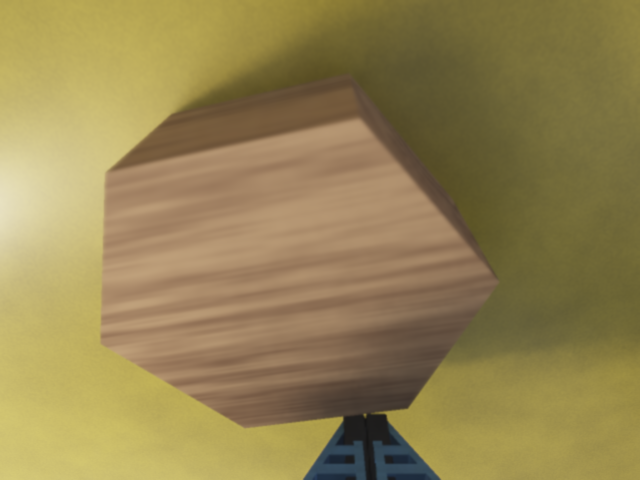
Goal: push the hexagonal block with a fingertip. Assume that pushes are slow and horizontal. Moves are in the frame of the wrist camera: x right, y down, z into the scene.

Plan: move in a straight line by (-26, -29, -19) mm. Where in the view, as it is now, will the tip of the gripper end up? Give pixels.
(266, 346)

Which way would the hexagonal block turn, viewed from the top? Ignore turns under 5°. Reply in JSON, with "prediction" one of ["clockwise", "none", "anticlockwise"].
{"prediction": "clockwise"}

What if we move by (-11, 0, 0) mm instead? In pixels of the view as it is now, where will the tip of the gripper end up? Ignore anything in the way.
(324, 429)

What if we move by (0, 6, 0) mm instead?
(363, 451)
